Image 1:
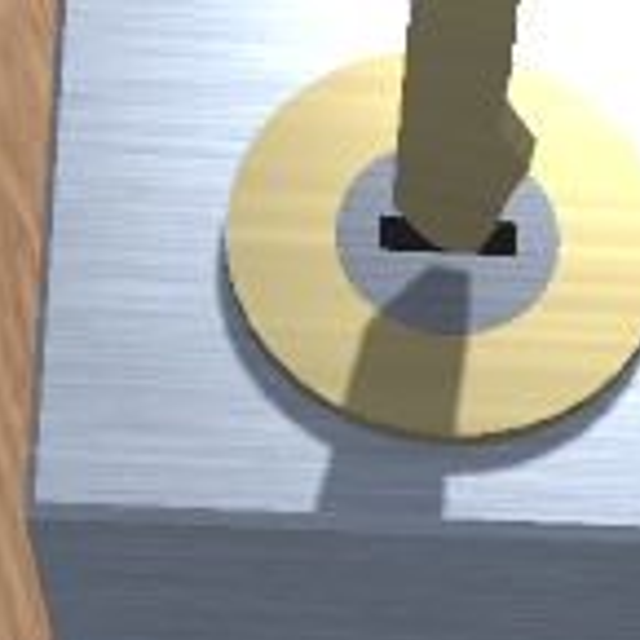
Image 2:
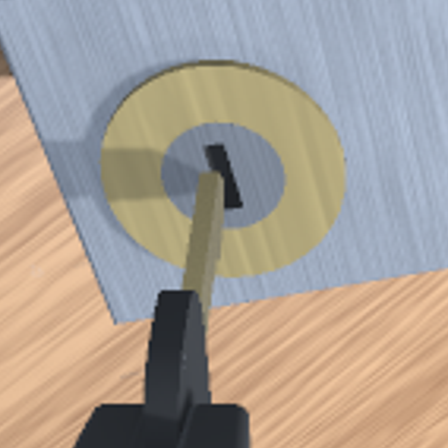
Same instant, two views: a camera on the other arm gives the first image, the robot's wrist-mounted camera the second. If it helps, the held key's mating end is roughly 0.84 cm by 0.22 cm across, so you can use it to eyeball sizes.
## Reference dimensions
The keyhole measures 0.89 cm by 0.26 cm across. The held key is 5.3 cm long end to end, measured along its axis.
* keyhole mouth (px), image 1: [447, 236]
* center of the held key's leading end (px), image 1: [457, 236]
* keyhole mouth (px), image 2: [223, 177]
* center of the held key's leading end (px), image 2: [214, 189]
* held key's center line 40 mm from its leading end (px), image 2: [181, 414]
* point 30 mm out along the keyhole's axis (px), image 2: [200, 335]
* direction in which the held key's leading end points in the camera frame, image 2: [0.00, -0.69, 0.72]
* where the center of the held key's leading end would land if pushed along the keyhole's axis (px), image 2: [215, 182]
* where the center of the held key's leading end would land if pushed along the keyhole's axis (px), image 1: [455, 251]
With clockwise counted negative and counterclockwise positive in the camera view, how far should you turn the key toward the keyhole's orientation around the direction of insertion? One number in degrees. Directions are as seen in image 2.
+11.6°
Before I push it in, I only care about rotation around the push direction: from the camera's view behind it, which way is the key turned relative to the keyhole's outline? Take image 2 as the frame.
Clockwise
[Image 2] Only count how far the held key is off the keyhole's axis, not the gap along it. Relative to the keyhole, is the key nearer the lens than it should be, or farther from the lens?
Farther
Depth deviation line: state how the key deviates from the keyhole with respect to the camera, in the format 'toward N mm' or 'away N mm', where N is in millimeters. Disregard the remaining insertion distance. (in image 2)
away 0.9 mm
